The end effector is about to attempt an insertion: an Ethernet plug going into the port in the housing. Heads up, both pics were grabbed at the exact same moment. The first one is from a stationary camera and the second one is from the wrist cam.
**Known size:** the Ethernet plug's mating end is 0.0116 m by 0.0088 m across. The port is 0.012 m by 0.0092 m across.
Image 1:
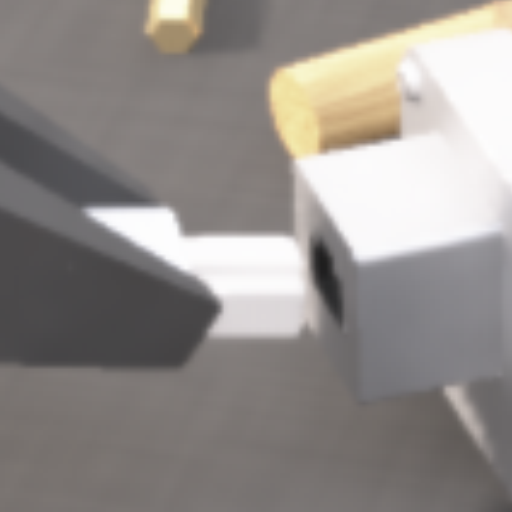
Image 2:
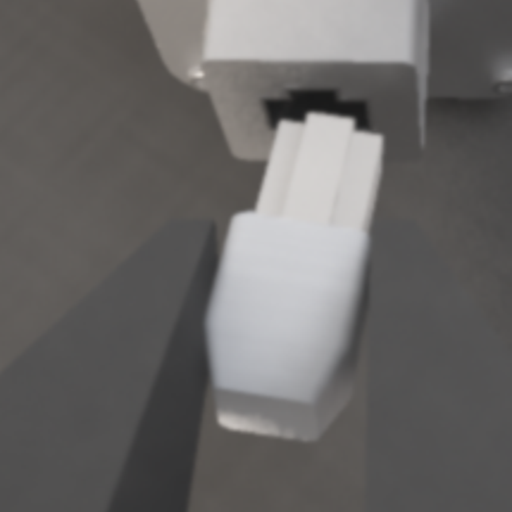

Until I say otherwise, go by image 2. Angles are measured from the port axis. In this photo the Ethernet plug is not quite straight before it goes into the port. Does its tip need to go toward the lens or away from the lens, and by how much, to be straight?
Toward the lens, 7°
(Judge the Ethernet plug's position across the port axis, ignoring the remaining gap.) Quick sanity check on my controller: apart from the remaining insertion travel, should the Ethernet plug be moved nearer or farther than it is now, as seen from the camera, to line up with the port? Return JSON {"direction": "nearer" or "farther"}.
{"direction": "farther"}
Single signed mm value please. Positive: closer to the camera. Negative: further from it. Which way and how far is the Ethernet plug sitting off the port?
3
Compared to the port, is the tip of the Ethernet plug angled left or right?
Right.
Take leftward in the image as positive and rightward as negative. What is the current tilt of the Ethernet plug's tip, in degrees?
-7°
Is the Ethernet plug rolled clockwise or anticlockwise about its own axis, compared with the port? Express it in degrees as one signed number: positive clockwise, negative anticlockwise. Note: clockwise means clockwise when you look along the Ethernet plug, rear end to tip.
4
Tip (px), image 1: (293, 286)
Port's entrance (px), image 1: (326, 283)
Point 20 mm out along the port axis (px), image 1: (176, 313)
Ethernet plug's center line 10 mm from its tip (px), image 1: (215, 286)
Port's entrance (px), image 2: (317, 114)
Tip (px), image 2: (332, 144)
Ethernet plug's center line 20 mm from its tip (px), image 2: (296, 293)
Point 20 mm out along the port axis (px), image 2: (304, 269)
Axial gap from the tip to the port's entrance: 5 mm
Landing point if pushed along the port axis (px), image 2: (335, 105)
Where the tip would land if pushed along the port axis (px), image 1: (332, 278)
